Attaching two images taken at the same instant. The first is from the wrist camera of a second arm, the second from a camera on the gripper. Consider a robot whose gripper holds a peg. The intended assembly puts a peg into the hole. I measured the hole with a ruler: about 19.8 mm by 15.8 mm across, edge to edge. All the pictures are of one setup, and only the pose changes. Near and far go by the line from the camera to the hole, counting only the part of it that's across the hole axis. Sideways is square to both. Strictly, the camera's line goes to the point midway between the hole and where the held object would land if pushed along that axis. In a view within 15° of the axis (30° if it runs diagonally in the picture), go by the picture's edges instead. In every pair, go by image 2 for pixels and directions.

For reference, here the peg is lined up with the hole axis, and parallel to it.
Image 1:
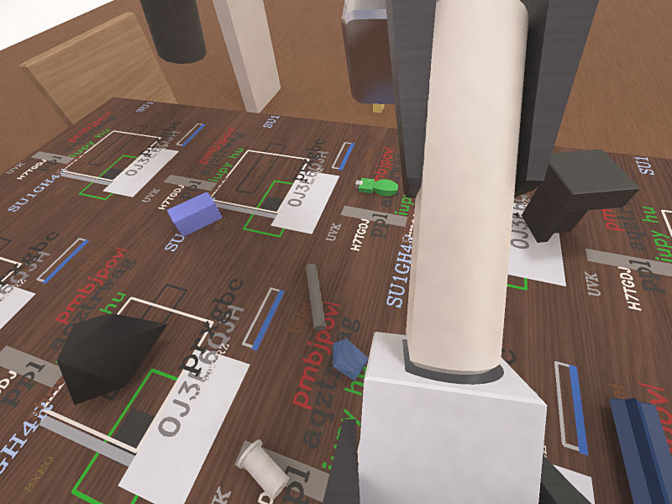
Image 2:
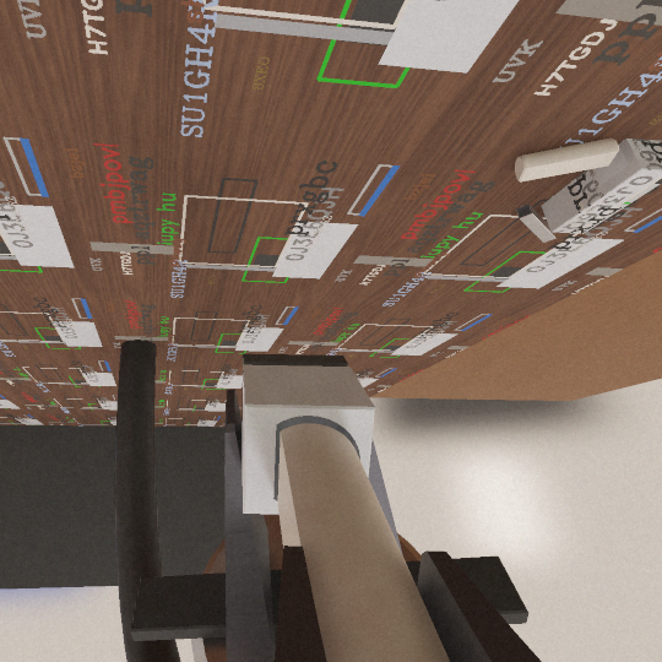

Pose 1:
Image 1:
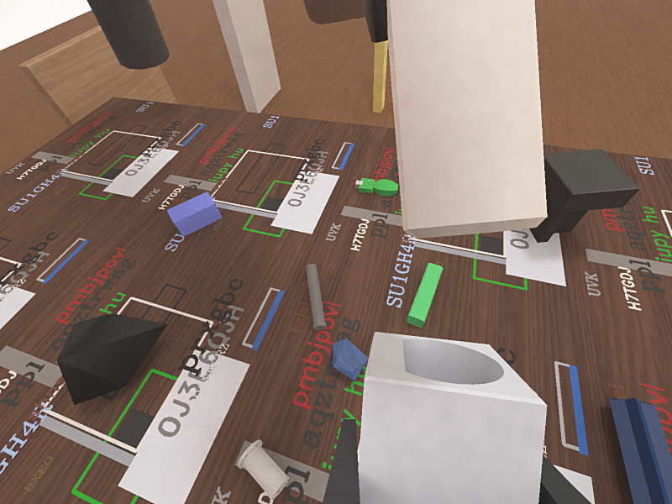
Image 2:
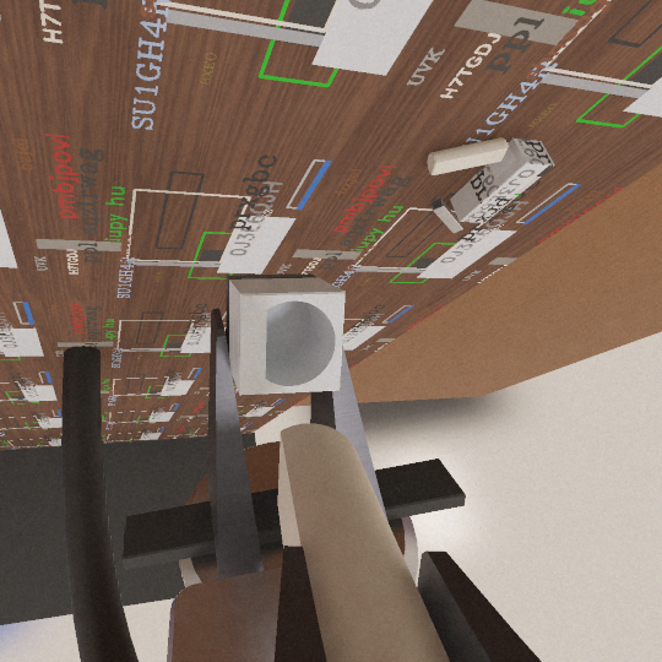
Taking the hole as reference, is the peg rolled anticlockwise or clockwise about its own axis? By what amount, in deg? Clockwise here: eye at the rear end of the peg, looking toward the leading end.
0°

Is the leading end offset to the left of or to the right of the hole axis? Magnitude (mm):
left, 2.2 mm

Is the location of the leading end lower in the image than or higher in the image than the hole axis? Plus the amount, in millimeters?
lower, 16.7 mm

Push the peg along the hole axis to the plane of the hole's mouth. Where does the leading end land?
(280, 414)

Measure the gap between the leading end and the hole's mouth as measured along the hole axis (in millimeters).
20.5 mm

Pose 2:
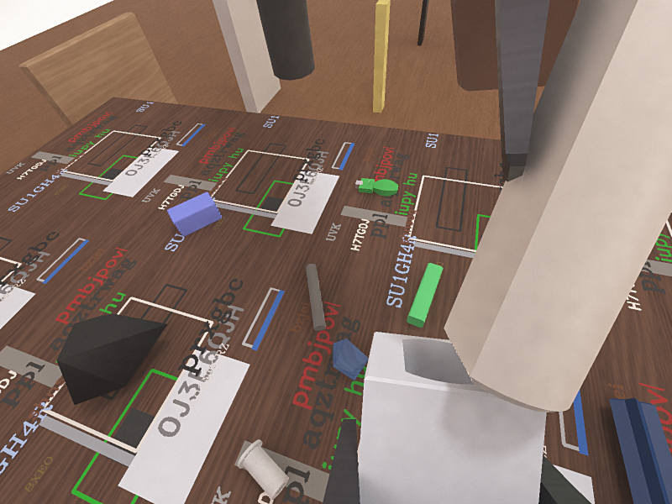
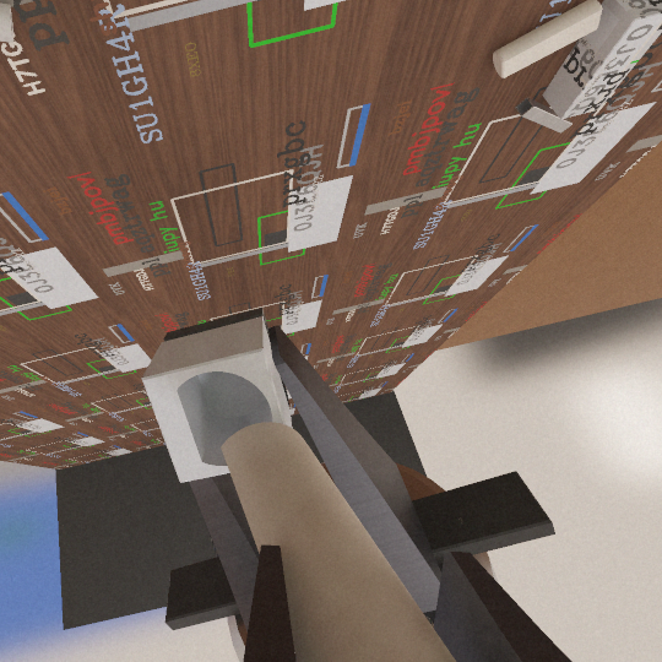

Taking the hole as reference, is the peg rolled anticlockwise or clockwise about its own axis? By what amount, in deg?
anticlockwise, 3°

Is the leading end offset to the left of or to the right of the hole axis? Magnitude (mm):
right, 8.1 mm

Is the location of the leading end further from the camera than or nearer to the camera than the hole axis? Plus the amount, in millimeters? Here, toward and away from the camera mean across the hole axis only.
further, 6.8 mm

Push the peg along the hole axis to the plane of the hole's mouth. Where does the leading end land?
(260, 456)

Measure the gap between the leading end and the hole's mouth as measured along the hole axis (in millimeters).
2.6 mm

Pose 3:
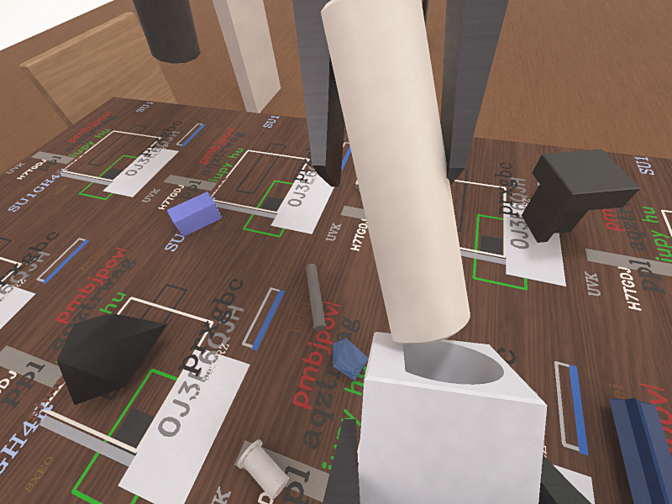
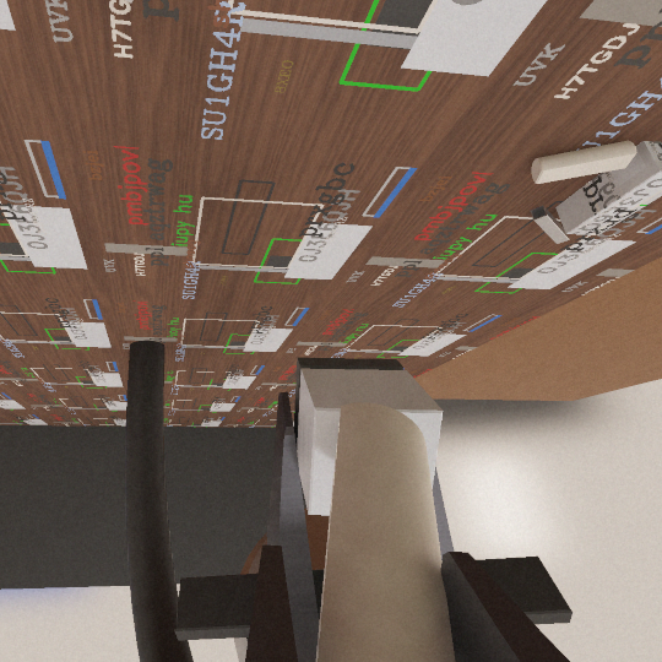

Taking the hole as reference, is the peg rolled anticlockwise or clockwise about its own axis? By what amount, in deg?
0°

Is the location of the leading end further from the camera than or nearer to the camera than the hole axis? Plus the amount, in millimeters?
nearer, 8.2 mm

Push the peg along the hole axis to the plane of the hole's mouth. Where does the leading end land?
(362, 428)

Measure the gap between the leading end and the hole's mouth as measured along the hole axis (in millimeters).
4.0 mm
